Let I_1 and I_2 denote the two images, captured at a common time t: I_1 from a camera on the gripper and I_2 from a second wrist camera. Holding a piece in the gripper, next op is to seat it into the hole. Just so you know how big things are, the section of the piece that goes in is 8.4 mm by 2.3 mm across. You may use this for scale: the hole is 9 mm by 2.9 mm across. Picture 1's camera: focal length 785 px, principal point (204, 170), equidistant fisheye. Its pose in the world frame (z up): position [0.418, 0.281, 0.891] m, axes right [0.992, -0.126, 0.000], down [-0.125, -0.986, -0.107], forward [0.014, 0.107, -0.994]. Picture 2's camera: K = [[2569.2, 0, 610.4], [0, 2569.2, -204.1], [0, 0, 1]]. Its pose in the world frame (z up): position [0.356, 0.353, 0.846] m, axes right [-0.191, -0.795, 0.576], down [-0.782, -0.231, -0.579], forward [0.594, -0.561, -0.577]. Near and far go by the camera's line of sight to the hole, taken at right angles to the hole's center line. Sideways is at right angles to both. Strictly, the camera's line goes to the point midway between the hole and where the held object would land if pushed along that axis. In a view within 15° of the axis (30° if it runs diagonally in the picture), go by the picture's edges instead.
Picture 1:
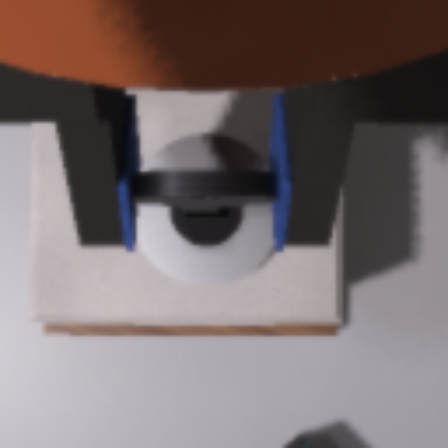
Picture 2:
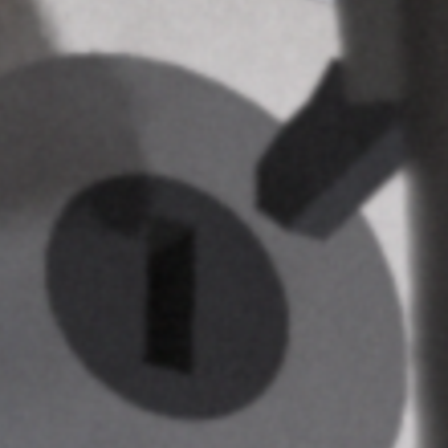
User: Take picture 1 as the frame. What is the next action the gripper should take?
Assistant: It's lined up and straight, so slide it straight in.

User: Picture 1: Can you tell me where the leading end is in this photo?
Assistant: (207, 206)

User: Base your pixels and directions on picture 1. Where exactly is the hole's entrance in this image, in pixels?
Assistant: (206, 209)

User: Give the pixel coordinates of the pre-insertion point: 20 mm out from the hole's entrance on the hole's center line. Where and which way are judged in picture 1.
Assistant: (207, 202)

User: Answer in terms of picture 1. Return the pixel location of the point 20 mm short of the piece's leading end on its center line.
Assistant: (205, 197)

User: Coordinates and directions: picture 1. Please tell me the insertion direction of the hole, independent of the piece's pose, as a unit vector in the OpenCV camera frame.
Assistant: [0.00, 0.11, 0.99]

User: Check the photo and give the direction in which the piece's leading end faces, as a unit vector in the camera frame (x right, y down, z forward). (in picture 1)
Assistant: [0.01, 0.11, 0.99]

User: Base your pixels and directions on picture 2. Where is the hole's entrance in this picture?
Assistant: (170, 293)

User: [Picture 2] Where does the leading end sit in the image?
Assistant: (273, 192)

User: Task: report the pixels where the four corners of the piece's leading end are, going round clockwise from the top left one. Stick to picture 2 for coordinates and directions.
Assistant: (254, 165), (293, 176), (293, 219), (253, 208)

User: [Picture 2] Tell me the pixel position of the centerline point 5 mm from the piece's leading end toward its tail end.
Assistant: (324, 143)

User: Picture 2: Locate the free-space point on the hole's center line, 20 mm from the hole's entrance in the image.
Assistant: (369, 98)

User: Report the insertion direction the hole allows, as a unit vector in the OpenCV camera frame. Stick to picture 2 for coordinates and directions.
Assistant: [-0.58, 0.58, 0.58]

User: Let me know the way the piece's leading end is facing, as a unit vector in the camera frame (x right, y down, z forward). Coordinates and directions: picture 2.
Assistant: [-0.57, 0.57, 0.59]

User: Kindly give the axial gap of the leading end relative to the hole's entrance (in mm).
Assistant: 10.8 mm

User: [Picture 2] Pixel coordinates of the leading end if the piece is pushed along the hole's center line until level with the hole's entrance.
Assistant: (170, 293)

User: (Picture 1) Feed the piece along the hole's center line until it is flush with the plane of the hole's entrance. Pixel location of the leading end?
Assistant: (206, 209)

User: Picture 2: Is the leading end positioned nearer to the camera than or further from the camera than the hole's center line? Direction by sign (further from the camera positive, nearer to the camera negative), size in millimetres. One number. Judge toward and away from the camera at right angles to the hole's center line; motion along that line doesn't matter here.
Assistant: 0.1
